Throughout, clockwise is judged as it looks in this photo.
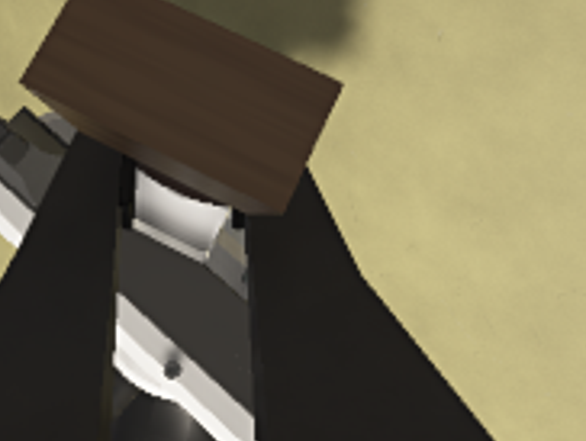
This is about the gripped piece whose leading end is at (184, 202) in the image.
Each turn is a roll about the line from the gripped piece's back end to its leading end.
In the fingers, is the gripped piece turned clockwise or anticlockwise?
clockwise
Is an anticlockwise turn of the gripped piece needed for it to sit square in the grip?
yes
